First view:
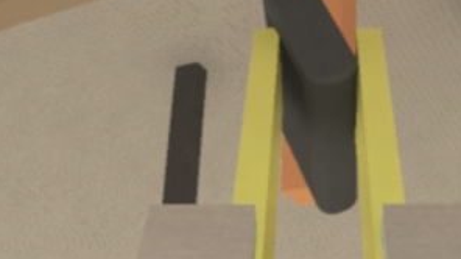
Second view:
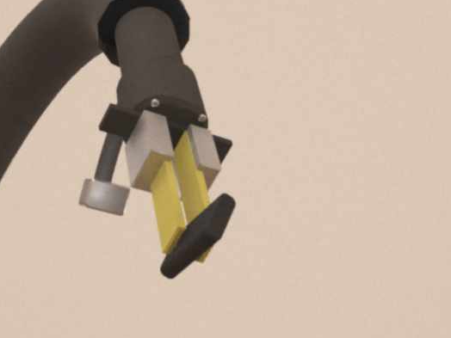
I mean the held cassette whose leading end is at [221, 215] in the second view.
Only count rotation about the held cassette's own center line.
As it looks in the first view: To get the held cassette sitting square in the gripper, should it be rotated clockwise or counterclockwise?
clockwise
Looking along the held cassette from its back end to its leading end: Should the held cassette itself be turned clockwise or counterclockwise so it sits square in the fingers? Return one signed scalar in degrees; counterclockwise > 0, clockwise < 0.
-22
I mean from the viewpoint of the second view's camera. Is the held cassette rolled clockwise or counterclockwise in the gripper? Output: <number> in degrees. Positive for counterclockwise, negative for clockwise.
-22
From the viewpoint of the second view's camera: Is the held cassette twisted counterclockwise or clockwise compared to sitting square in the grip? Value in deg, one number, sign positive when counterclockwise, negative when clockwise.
-22
